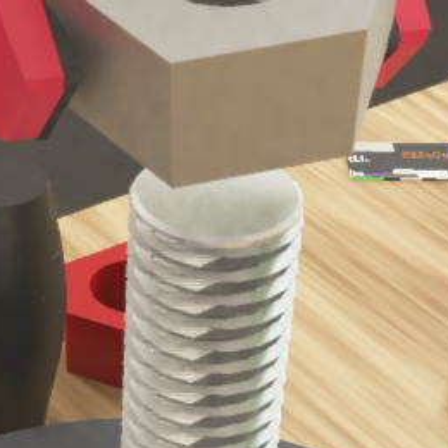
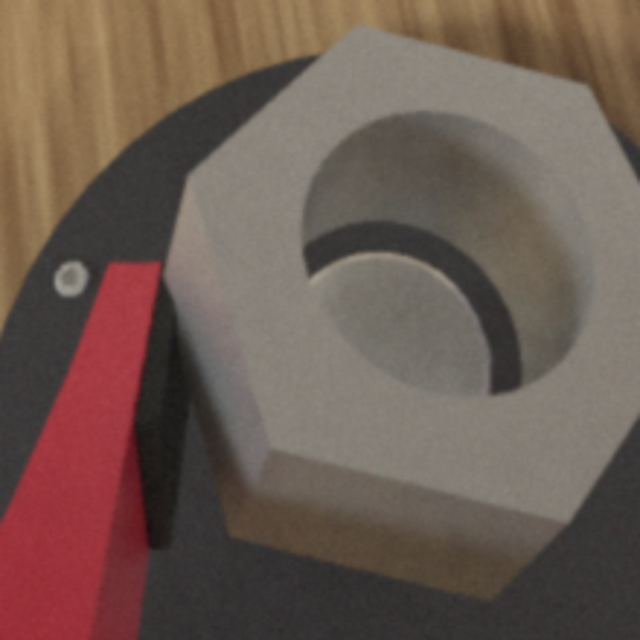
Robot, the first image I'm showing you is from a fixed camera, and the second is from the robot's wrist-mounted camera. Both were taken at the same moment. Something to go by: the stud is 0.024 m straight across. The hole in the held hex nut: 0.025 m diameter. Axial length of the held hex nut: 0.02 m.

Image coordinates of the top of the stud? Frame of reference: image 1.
[217, 191]
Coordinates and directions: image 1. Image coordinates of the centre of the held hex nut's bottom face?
[222, 63]
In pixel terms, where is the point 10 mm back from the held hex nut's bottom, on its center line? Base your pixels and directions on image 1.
[224, 2]
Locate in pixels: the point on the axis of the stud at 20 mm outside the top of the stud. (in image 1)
[227, 54]
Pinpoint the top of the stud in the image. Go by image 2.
[380, 363]
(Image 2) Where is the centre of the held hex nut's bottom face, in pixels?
[392, 345]
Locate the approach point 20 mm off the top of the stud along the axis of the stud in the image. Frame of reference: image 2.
[395, 328]
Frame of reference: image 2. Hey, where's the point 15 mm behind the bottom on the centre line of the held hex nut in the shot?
[433, 272]
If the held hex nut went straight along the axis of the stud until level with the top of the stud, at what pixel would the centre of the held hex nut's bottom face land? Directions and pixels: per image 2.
[379, 376]
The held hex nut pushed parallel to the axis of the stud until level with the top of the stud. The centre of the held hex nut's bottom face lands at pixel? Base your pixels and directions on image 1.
[214, 186]
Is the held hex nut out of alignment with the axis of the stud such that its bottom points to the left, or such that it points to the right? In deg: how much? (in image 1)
2° right
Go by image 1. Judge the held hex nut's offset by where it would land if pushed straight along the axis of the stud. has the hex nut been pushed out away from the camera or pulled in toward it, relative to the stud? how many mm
pushed out away from the camera, 1.1 mm
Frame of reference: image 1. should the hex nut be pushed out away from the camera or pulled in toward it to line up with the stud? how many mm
pulled in toward the camera, 1.1 mm
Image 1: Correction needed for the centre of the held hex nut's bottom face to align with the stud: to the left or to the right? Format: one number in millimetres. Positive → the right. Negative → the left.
0.5
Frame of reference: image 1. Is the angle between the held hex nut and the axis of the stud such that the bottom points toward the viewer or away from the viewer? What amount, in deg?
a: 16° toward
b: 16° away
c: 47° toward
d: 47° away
b
